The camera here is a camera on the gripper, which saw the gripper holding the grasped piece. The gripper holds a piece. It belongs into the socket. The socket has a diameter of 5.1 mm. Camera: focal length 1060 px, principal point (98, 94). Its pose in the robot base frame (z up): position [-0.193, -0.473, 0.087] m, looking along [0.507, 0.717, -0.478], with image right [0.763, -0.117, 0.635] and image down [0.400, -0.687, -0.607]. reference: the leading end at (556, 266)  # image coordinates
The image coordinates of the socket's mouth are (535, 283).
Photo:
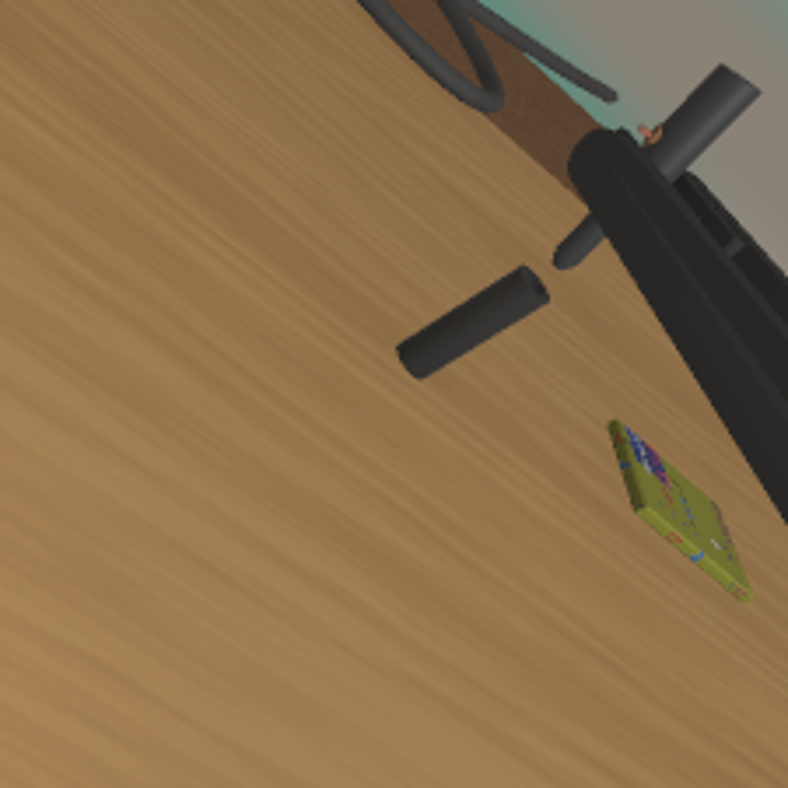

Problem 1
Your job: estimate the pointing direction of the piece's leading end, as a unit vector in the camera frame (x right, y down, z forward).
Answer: [-0.51, 0.76, 0.40]
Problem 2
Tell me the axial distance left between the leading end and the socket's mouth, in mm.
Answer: 4.5 mm
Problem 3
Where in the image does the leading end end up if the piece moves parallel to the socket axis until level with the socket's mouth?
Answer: (534, 280)
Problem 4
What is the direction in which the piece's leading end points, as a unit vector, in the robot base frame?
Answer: [0.12, -0.18, -0.98]
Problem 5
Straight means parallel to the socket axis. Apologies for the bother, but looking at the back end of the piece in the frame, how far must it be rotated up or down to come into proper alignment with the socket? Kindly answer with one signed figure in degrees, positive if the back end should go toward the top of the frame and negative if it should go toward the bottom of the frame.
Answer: -12°
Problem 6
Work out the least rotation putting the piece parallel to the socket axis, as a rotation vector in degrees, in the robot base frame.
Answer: [10, 7, 0]
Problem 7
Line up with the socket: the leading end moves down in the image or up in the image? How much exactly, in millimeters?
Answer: Down, 0.5 mm
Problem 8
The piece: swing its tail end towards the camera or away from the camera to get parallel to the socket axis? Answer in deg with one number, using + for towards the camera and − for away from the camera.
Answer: 0
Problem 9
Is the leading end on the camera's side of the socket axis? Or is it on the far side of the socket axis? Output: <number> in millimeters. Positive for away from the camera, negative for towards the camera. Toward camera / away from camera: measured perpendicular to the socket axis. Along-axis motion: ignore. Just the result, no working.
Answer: 1.0
